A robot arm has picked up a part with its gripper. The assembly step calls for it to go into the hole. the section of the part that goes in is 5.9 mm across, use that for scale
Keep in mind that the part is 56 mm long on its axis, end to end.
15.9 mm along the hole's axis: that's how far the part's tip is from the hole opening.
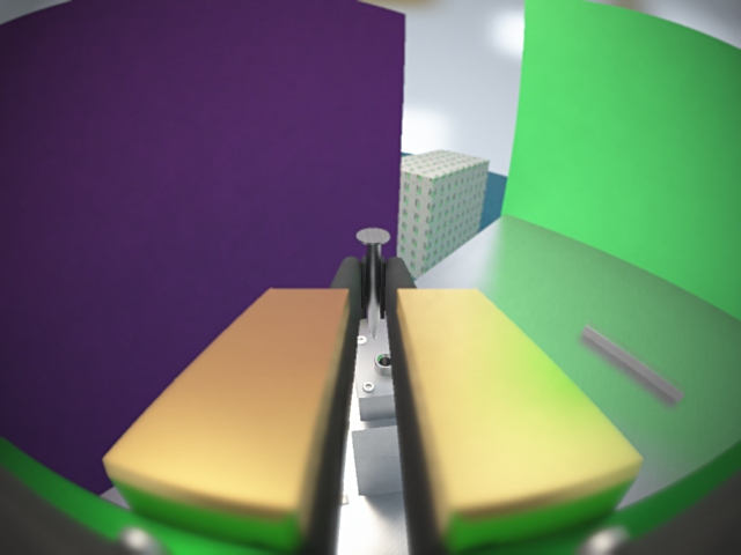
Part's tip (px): (373, 338)
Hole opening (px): (385, 359)
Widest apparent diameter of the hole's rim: 12 px
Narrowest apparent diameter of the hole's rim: 9 px
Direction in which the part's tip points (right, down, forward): [0.00, 0.82, 0.57]
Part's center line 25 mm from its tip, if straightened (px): (374, 298)
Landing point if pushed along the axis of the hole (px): (373, 359)
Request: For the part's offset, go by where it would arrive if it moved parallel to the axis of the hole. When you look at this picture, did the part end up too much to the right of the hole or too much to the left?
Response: left
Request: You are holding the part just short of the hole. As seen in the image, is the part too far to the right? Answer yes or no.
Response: No
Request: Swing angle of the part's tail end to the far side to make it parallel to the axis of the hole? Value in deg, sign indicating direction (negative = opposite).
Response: 0
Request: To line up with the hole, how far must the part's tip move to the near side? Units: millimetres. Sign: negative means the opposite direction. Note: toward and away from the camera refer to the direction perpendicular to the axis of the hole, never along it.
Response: 0
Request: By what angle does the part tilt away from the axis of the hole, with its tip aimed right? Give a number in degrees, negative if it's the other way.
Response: 1
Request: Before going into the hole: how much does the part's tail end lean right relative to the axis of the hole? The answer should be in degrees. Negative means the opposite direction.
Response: -1
